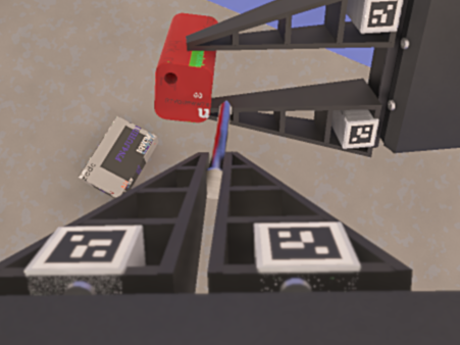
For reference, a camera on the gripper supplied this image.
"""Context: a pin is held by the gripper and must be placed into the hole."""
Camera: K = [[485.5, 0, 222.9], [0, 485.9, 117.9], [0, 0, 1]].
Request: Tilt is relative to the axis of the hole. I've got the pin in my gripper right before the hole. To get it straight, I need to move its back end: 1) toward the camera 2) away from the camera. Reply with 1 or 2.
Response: 2
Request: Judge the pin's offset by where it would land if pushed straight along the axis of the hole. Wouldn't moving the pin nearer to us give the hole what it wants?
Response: Yes
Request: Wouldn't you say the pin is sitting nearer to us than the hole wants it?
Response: No
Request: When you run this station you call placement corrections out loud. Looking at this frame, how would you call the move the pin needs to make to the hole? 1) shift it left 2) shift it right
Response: 1
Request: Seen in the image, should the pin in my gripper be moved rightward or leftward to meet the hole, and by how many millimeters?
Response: Leftward, 27 mm
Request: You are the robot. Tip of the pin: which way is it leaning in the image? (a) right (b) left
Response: a
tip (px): (226, 101)
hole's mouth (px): (170, 78)
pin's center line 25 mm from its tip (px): (223, 125)
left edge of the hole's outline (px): (164, 77)
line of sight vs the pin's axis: 23°
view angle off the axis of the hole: 30°
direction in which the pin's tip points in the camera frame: [0.06, -0.42, 0.90]
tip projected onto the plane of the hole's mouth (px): (226, 101)
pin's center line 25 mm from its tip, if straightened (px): (224, 133)
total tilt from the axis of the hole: 9°
